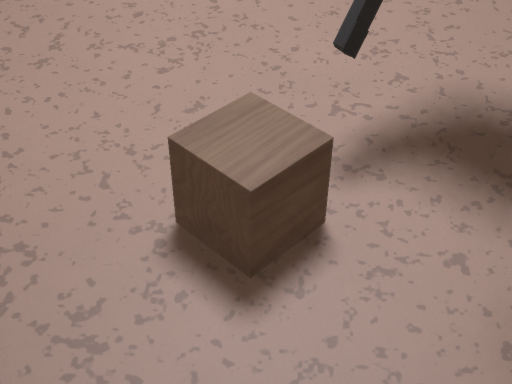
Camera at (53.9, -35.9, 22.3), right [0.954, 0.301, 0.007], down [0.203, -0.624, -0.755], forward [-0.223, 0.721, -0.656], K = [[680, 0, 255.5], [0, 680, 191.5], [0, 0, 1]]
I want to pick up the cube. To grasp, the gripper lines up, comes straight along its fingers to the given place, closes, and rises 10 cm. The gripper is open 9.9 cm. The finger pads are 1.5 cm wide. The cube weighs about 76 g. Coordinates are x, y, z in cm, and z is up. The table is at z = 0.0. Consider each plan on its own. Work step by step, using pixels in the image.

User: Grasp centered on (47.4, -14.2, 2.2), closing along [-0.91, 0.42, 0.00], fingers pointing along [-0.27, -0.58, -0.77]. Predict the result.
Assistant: Open fingertips: (184, 152) and (350, 253)
Their height above the table: 2.2 cm
Way in: clear.
The fingers overlap it by 4.0 cm from their tips.
Width at the pads: 4.9 cm
Once gripped, the pads press on it head-on.
Weight: about 76 g
Center of mass: (250, 181)
The pads can hold that.
Answer: It's held firmly, and lifts cleanly.

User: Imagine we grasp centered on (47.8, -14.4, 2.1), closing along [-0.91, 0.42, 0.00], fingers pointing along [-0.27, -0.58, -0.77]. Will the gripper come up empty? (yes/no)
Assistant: Open fingertips: (190, 157) and (358, 260)
Their height above the table: 2.1 cm
Way in: clear.
The fingers overlap it by 4.1 cm from their tips.
Width at the pads: 4.9 cm
Once gripped, the pads press on it head-on.
Weight: about 76 g
Center of mass: (250, 181)
The pads can hold that.
Answer: no

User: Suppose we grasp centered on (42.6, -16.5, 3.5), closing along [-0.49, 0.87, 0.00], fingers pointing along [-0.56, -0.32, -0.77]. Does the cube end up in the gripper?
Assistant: Open fingertips: (127, 120) and (146, 271)
Their height above the table: 3.5 cm
Way in: clear.
The fingers overlap it by 2.6 cm from their tips.
They meet a corner or a slope.
That's too steep for friction to hold.
Answer: No.

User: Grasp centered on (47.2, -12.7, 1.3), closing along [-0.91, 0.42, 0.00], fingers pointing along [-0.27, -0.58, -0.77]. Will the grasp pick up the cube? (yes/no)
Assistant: Open fingertips: (191, 148) and (348, 242)
Their height above the table: 1.3 cm
Way in: clear.
The fingers overlap it by 3.5 cm from their tips.
Width at the pads: 5.0 cm
Once gripped, the pads press on it head-on.
Weight: about 76 g
Center of mass: (250, 181)
The pads can hold that.
Answer: yes

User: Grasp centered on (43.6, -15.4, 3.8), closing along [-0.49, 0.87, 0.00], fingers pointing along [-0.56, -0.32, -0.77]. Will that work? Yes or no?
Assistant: Open fingertips: (154, 106) and (180, 251)
Their height above the table: 3.8 cm
Way in: clear.
The fingers overlap it by 2.2 cm from their tips.
They meet a corner or a slope.
That's too steep for friction to hold.
Answer: No

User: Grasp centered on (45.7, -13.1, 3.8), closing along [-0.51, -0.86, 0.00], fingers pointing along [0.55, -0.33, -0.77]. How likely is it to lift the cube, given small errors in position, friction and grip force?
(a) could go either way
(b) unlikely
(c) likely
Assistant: Open fingertips: (138, 196) and (309, 107)
Their height above the table: 3.8 cm
Way in: clear.
The fingers overlap it by 1.9 cm from their tips.
Width at the pads: 5.0 cm
Once gripped, the pads press on it head-on.
Weight: about 76 g
Center of mass: (250, 181)
The pads can hold that.
Answer: c
